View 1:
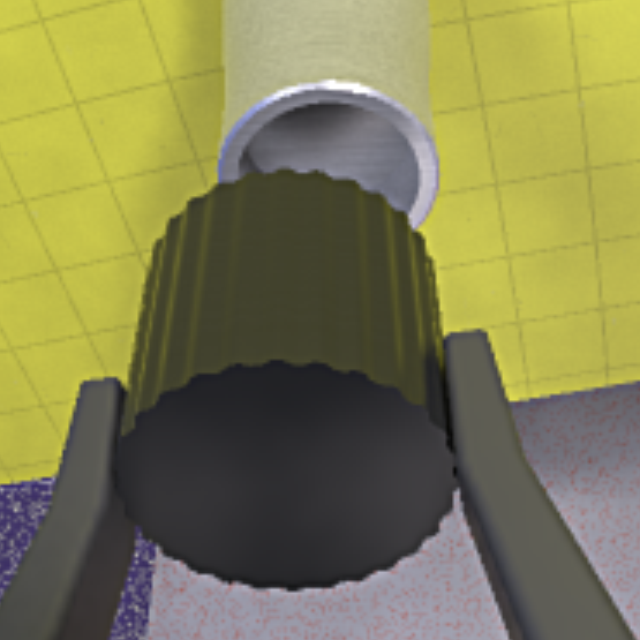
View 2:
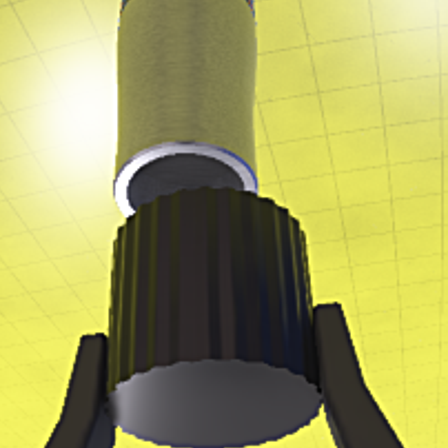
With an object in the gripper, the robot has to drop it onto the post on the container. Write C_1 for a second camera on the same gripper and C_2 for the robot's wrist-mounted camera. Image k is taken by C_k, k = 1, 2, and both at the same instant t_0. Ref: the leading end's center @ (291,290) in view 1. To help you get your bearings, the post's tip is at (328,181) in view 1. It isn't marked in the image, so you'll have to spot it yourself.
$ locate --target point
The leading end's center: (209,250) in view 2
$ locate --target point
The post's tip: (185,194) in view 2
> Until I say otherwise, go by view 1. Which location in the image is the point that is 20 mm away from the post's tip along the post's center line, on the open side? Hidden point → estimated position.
(329,280)
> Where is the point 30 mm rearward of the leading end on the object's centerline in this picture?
(286,480)
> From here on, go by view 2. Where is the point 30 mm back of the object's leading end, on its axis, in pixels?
(213,405)
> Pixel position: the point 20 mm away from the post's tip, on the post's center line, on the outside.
(185,278)
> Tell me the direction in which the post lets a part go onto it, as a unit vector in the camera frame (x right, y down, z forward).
[-0.03, -0.88, 0.47]
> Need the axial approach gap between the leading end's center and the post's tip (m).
0.017 m
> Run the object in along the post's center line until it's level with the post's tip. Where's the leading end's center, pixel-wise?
(208,179)
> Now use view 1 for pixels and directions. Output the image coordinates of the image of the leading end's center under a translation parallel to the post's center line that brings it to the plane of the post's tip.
(293,207)
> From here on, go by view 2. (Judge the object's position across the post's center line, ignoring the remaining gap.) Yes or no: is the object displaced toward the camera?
Yes
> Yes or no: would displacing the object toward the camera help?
No
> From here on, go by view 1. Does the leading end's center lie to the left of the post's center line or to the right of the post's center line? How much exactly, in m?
left, 0.004 m
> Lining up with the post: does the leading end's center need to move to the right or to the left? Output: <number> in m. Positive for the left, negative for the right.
-0.004
